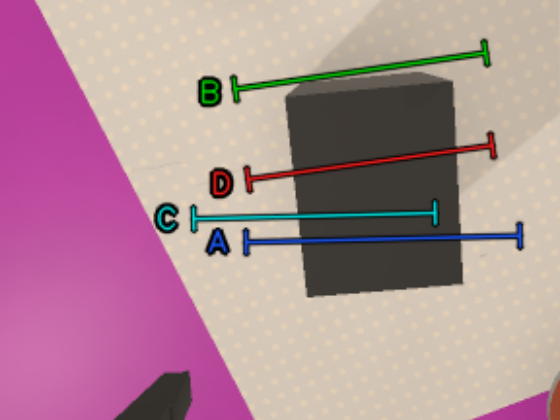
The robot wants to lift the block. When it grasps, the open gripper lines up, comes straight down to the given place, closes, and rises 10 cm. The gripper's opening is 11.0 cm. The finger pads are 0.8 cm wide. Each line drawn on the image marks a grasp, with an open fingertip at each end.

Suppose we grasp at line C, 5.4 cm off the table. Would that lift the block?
No.
